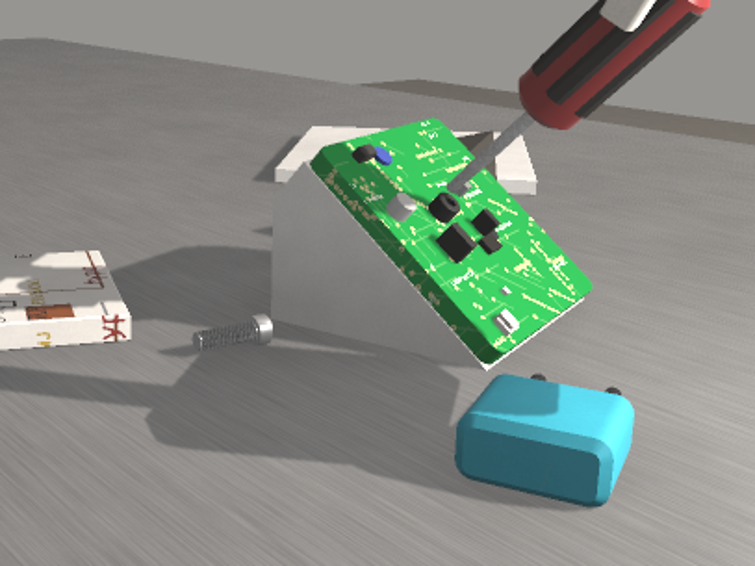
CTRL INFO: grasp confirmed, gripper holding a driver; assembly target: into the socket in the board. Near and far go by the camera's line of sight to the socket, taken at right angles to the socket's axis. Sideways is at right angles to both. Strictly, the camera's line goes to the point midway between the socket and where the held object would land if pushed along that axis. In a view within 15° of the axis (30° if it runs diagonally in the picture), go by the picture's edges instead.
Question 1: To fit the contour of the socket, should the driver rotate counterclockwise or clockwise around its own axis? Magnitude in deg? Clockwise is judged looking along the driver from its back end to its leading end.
Can't tell exactly from this view: probably between 54° clockwise and 12° counterclockwise. A closer look or another angle would help.

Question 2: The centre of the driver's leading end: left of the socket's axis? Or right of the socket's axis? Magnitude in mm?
left, 3 mm

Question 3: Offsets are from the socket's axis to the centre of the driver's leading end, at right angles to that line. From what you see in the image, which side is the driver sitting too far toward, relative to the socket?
The left

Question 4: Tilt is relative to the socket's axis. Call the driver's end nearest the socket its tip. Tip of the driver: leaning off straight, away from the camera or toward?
Away

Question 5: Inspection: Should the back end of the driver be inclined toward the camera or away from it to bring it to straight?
The back end should be inclined 6° away from the camera.
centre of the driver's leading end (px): (450, 189)
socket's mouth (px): (450, 201)
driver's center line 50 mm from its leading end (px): (560, 88)
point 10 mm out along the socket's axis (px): (470, 180)
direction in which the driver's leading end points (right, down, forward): [-0.51, 0.56, 0.65]
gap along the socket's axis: 2 mm
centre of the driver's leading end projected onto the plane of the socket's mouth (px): (445, 194)
